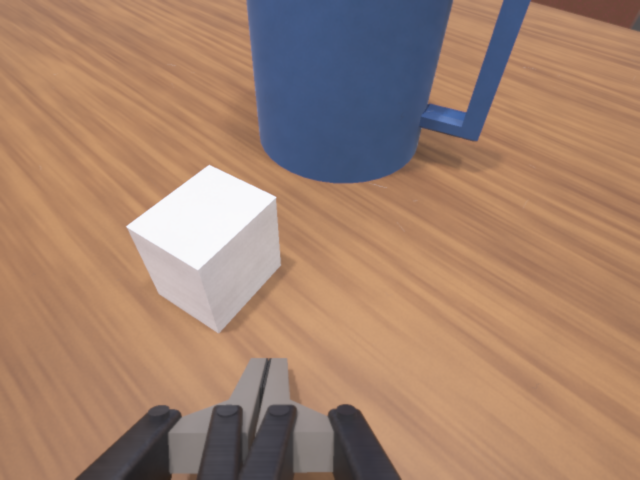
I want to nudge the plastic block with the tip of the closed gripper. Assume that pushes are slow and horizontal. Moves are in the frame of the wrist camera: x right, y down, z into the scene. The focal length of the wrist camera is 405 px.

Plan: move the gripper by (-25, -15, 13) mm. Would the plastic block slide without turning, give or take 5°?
No.

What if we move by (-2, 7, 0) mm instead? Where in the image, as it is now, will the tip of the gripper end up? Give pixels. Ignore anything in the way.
(264, 395)
